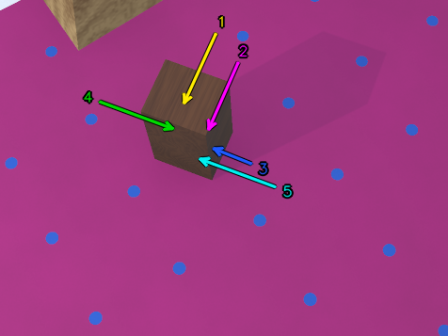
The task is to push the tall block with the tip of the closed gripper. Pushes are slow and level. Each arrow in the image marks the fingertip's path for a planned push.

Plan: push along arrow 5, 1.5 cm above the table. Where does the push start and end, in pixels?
From (274, 186) to (200, 159)

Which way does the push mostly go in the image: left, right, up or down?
left

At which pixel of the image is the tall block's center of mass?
(189, 122)

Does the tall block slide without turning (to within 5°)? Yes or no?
No
